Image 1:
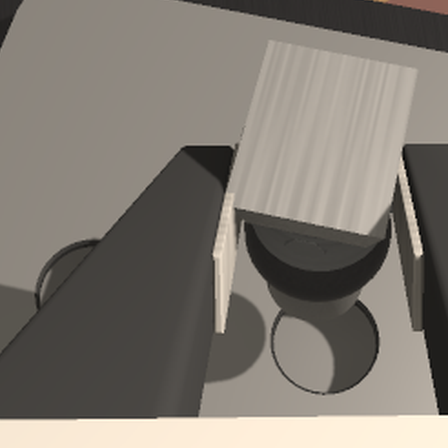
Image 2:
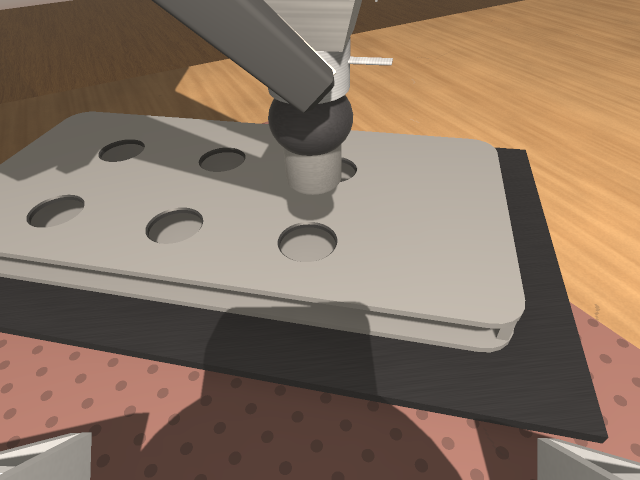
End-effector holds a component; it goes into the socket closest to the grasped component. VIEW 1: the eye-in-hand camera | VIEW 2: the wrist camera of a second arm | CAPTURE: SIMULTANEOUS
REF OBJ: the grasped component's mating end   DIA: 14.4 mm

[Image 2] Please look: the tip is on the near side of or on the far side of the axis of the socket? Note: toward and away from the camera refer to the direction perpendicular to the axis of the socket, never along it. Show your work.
Image 2: tip at (314, 179), socket at (307, 240)
Image 1: tip at (314, 276), socket at (324, 340)
Let g be the gap along the axis, d the offset away from image 2's camera, and s the offset to the right in image 2
s ≈ 2.8 mm
In image 2 it looks 16.0 mm out along the axis: 0.74 g + 0.67 d - 0.01 s = 16.0
In image 1 it looks -2.3 mm across the axis (right is positive): -0.99 d - 0.14 s = -2.3
Solving: g = 19.9 mm, d = 1.9 mm
So: Far side
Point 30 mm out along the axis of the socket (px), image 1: (331, 266)
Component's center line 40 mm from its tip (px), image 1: (323, 151)
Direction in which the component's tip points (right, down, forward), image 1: [-0.04, 0.55, 0.83]
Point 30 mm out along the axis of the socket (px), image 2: (301, 149)
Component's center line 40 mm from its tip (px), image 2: (304, 11)
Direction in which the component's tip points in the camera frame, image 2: [0.04, 0.74, 0.67]
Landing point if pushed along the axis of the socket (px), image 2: (316, 235)
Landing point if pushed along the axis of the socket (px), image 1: (311, 323)
